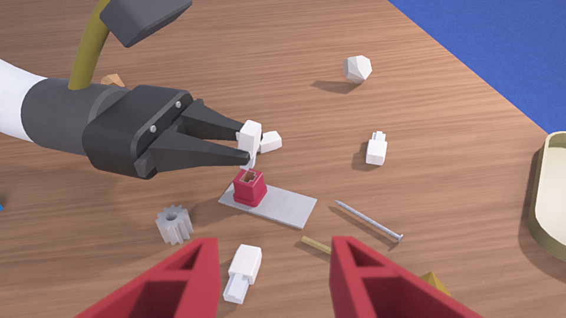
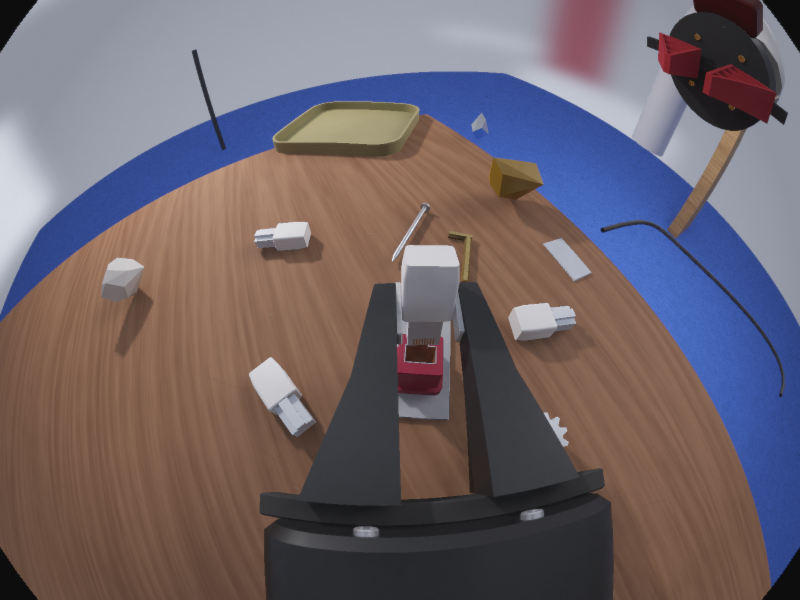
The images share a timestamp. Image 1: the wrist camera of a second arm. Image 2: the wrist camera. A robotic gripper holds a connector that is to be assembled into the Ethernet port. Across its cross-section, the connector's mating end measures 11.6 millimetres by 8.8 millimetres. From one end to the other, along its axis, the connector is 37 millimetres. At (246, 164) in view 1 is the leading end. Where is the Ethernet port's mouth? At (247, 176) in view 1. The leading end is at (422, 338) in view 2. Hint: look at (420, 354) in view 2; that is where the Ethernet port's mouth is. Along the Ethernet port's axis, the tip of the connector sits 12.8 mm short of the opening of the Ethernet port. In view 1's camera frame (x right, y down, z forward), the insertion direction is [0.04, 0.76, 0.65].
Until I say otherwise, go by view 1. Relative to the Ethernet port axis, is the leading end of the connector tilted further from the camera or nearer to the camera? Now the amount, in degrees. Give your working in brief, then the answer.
Leading end at (246, 164)
30 mm back along its center line: (250, 135)
If it were straight, that would be at (241, 132)
The difference has a component of 3.0 px nearer to the camera
At about 0.82 px/mm, that's 3.0 / 0.82 = 3.7 mm
Its rear end leans asin(3.7 / 30) = 7° that way, so its leading end points further from the camera
Answer: Further, 7 deg
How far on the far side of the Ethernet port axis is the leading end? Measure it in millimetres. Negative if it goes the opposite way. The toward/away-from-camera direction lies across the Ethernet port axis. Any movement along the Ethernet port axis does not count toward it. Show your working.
View 1: leading end at (246, 164), Ethernet port at (247, 176)
View 2: leading end at (422, 338), Ethernet port at (420, 354)
Let g be the gap along the axis, d the offset away from view 1's camera, and s the offset to the right in view 1
s ≈ 0.6 mm
In view 1 it looks 9.3 mm out along the axis: 0.74 g + 0.67 d = 9.3
In view 2 it looks 5.8 mm out along the axis: 0.41 g - 0.59 d + 0.7 s = 5.8
Solving: g = 12.8 mm, d = -0.2 mm
Answer: -0.2
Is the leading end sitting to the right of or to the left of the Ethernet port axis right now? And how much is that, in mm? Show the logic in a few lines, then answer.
Leading end at (246, 164), Ethernet port at (247, 176)
Gap along the axis ≈ 12.8 mm
Pushed straight in, it lands at (248, 176)
Its miss has a component of 0.8 px to the right
Scale that way ≈ 1.27 px/mm
Offset = 0.8 / 1.27 = 0.6 mm
Answer: Right, 0.6 mm
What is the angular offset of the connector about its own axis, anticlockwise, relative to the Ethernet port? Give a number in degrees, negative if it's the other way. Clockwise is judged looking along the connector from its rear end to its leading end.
6
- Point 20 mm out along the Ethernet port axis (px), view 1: (244, 157)
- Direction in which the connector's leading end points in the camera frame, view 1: [-0.16, 0.69, 0.70]
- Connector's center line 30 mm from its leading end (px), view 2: (429, 274)
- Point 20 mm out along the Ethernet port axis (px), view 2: (424, 330)
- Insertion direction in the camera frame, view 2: [0.00, 0.57, 0.82]
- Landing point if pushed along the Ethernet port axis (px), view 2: (420, 352)
